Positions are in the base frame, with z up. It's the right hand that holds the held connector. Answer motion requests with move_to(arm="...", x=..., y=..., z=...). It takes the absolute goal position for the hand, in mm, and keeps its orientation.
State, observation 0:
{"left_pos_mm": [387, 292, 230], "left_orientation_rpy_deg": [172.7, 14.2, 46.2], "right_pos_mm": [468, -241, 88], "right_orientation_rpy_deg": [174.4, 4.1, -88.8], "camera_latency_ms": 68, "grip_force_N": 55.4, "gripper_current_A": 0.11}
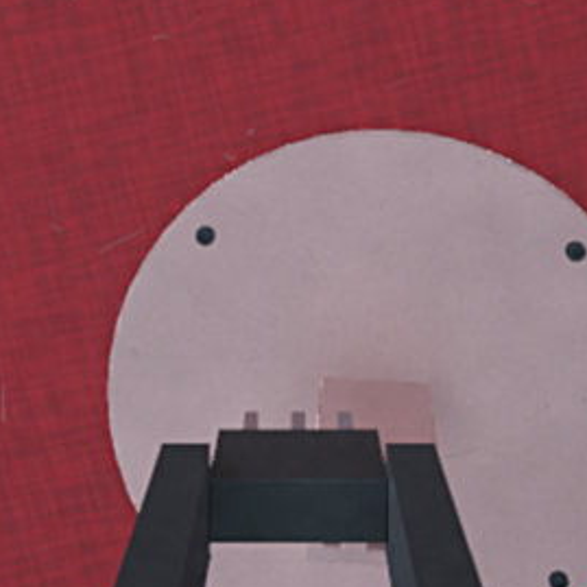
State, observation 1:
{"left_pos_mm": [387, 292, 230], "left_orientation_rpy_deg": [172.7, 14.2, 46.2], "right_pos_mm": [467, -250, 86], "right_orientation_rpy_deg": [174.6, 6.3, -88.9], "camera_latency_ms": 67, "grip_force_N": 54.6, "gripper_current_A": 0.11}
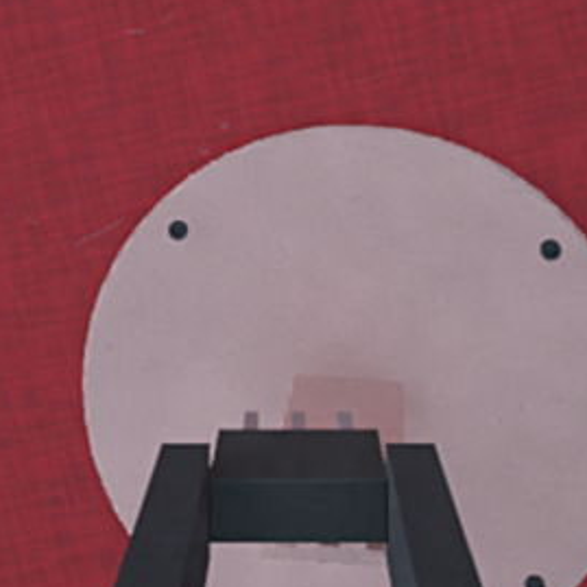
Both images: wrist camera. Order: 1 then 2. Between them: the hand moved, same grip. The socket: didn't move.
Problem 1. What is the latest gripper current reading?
0.11 A

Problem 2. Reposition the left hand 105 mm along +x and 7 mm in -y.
move_to(arm="left", x=492, y=285, z=230)

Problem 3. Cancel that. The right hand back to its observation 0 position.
move_to(arm="right", x=468, y=-241, z=88)
